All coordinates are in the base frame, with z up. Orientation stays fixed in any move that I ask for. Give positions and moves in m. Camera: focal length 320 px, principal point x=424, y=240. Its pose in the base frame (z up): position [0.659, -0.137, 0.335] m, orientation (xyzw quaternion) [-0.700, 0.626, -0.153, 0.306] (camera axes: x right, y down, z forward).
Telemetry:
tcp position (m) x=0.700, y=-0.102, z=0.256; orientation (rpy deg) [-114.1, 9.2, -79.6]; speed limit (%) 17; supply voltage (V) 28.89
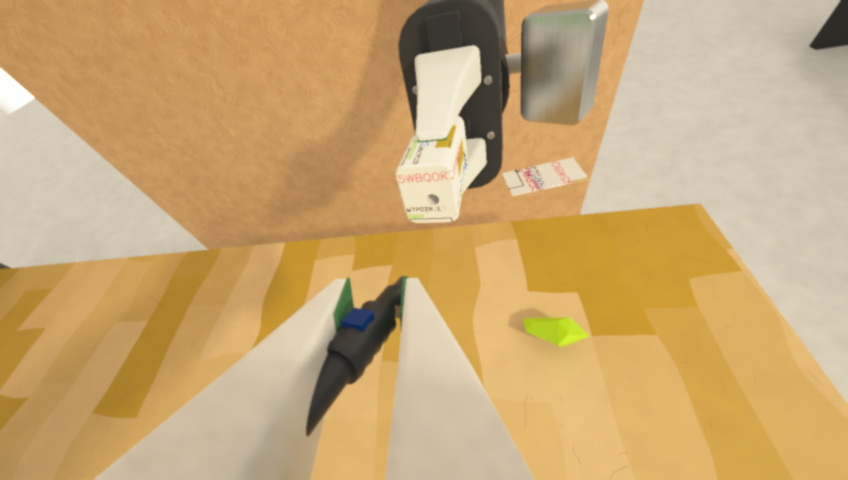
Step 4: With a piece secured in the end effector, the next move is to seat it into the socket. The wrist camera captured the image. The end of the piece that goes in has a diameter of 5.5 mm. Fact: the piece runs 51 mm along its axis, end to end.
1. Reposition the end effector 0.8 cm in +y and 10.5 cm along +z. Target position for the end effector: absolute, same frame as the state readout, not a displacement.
x=0.700, y=-0.094, z=0.361
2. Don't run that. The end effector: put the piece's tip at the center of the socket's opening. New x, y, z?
x=0.748, y=-0.102, z=0.246
